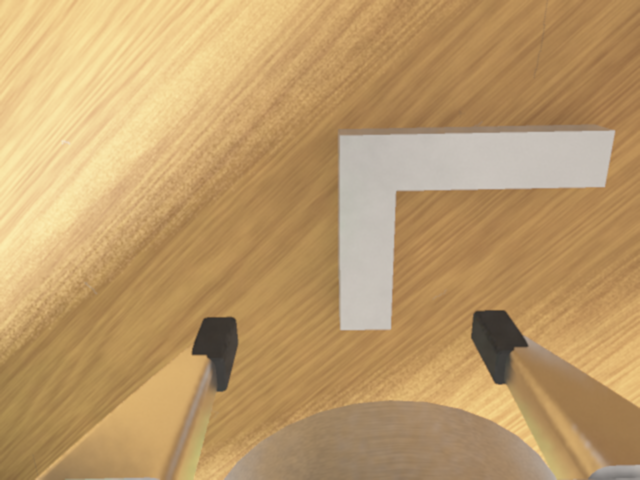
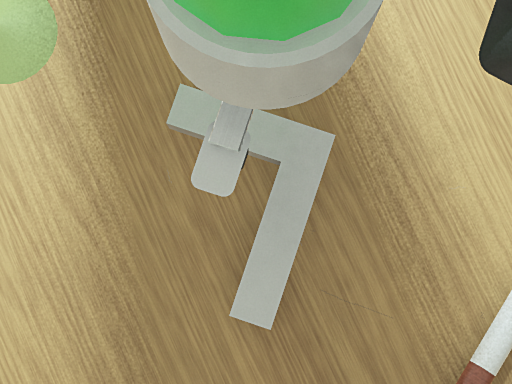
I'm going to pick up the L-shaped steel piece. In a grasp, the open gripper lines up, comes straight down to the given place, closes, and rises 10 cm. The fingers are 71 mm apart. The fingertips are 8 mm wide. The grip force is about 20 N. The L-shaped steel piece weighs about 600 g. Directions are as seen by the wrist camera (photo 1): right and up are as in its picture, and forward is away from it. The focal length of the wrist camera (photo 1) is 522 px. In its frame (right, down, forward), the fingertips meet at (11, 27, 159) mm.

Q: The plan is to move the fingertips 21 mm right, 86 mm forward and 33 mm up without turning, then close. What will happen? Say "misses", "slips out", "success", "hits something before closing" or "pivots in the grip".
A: success

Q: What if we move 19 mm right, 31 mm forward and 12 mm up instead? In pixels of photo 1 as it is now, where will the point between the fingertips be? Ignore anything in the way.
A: (402, 279)

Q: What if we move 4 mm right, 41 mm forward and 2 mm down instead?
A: (356, 316)

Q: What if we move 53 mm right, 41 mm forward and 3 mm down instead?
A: (486, 317)

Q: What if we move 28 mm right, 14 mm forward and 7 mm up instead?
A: (435, 299)
